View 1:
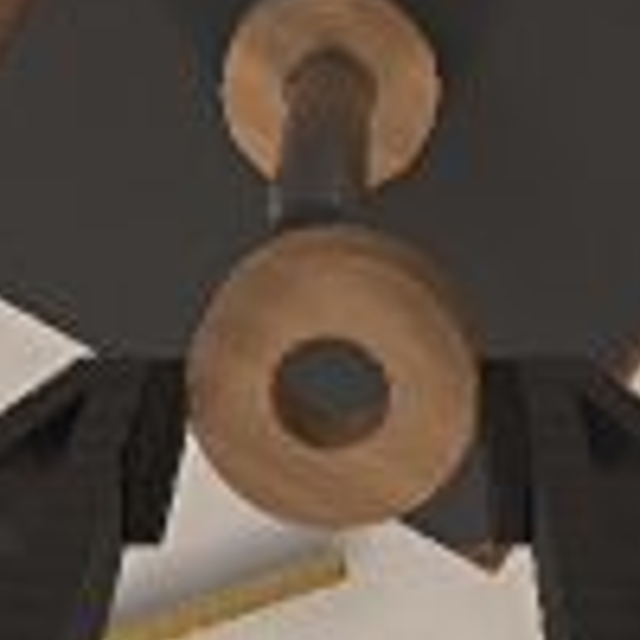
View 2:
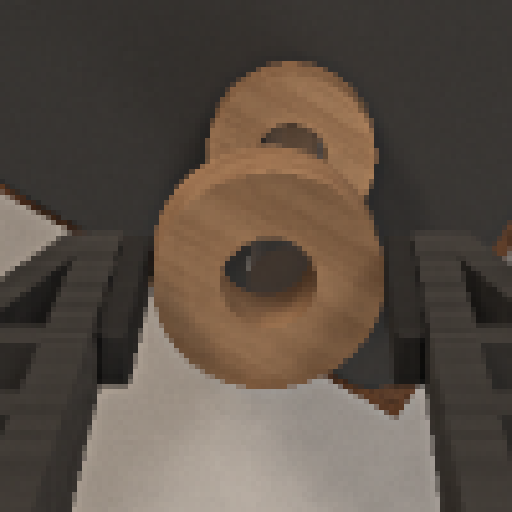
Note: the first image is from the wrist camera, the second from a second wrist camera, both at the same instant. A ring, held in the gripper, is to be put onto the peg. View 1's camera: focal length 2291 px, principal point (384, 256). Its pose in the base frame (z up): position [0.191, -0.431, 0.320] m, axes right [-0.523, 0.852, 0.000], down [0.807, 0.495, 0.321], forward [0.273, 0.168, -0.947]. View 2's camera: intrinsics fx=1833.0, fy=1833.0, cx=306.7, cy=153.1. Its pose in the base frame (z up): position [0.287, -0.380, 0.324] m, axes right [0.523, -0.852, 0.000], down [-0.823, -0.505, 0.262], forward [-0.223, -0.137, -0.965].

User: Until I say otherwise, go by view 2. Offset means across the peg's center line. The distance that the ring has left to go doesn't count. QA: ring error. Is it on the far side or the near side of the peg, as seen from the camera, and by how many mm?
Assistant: Near side, 5.7 mm
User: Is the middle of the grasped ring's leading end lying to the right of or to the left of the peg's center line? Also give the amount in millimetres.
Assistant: 2.1 mm left
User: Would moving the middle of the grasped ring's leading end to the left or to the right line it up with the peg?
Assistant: right
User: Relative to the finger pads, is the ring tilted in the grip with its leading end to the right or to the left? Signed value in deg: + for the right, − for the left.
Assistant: -4
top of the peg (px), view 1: (316, 248)
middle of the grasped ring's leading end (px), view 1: (340, 359)
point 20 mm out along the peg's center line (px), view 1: (307, 347)
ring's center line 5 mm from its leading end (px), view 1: (333, 382)
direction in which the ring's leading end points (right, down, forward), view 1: [0.07, -0.27, 0.96]
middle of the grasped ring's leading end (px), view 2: (265, 251)
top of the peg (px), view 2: (287, 286)
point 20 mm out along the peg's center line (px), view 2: (284, 366)
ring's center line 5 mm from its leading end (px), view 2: (267, 272)
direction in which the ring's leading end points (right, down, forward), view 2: [-0.07, -0.31, 0.95]
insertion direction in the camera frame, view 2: [0.00, -0.26, 0.97]
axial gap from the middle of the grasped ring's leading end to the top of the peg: 7.2 mm
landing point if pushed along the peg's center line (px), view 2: (266, 226)
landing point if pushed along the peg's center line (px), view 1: (341, 323)
